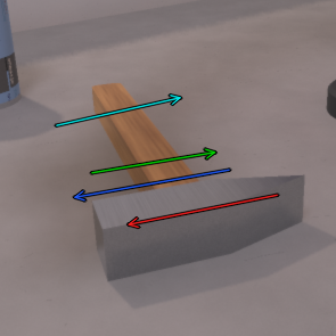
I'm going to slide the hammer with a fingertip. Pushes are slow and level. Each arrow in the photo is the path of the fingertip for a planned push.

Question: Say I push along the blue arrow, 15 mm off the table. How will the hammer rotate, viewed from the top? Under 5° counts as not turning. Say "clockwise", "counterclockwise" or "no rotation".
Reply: counterclockwise
